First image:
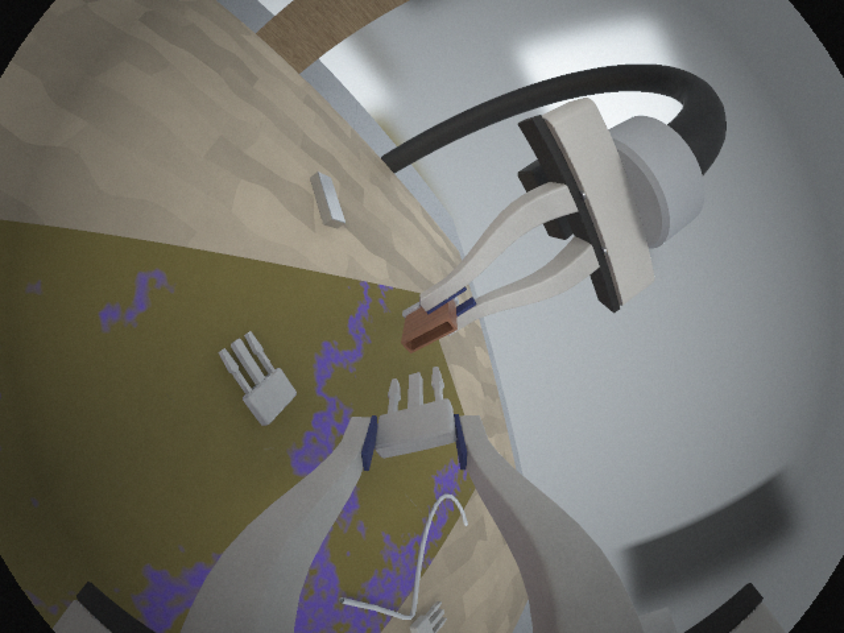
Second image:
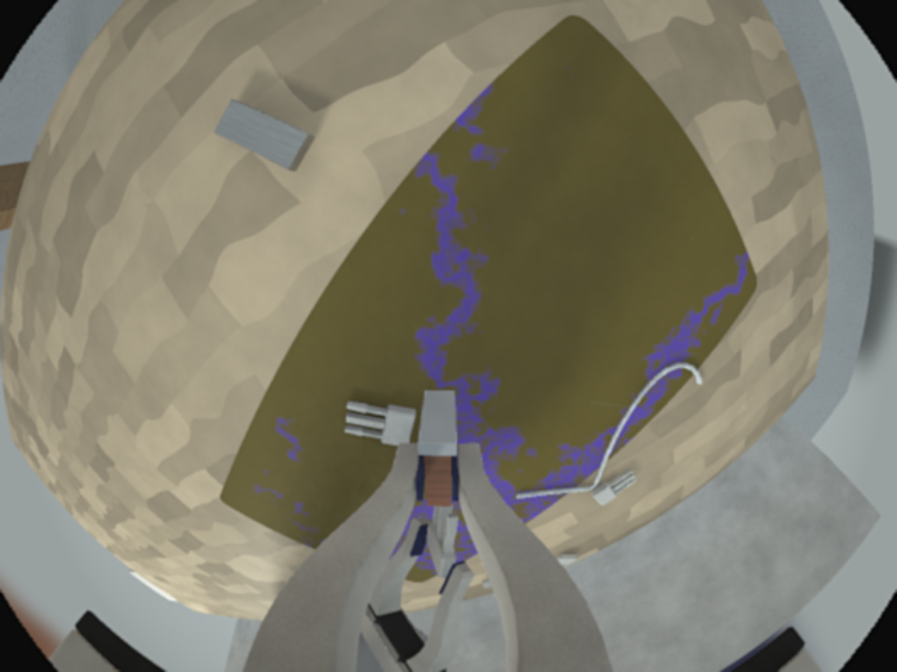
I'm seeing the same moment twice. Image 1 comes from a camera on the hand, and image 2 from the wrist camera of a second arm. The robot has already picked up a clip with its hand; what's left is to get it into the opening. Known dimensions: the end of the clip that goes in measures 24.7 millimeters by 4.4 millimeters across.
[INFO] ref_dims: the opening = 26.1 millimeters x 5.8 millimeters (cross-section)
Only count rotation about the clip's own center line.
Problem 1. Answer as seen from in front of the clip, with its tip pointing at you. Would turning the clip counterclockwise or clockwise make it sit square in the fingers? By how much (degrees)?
18° counterclockwise
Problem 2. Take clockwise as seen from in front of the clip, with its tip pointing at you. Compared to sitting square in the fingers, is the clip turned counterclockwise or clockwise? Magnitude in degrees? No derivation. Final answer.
18° clockwise
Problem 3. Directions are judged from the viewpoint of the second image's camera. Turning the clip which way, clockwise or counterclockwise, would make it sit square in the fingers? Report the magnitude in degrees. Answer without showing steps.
18° counterclockwise
